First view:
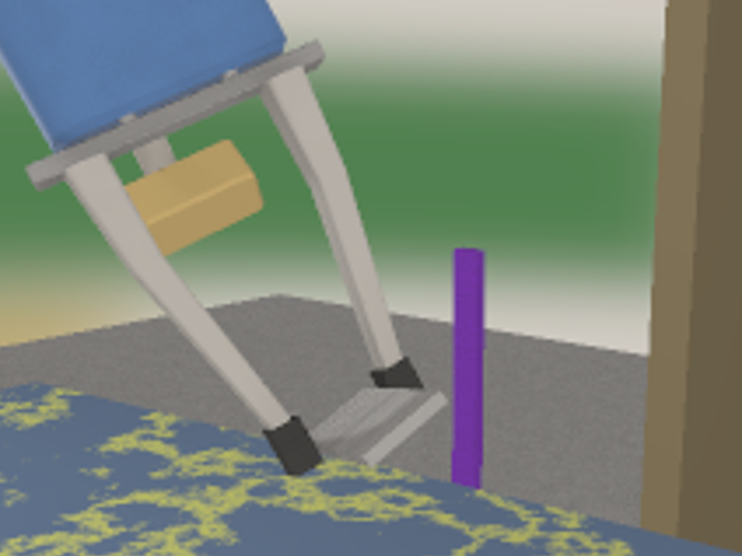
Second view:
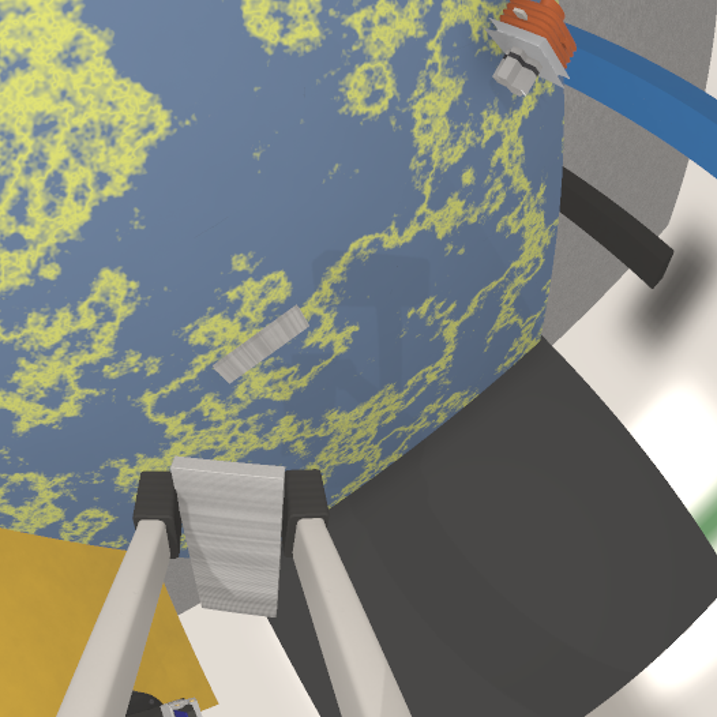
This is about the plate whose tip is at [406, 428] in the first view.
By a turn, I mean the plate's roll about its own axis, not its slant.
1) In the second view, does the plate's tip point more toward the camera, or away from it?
Away
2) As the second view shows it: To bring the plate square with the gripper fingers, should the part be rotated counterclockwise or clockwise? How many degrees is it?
Counterclockwise, 11°
